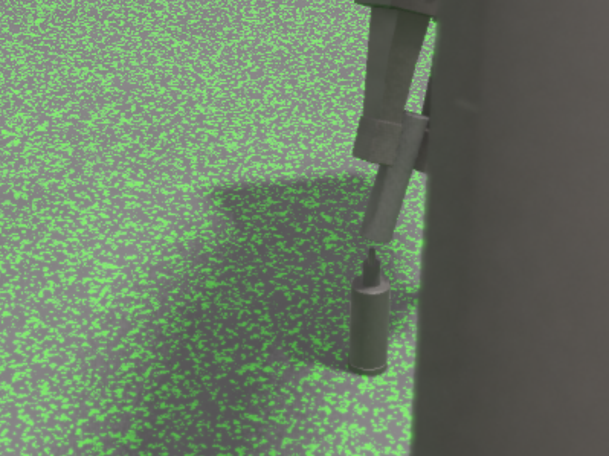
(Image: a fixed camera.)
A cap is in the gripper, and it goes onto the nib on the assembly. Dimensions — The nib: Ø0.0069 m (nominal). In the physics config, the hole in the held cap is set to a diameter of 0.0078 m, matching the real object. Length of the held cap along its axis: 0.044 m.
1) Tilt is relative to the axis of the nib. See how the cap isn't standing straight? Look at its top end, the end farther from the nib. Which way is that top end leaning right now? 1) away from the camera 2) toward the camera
1

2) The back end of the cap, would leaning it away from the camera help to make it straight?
No

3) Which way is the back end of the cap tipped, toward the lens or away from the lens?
Away from the lens

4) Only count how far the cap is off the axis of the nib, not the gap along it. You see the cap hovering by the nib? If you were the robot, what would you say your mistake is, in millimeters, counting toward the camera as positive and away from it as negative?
+2 mm

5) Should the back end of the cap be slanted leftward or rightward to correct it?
It should be slanted leftward.
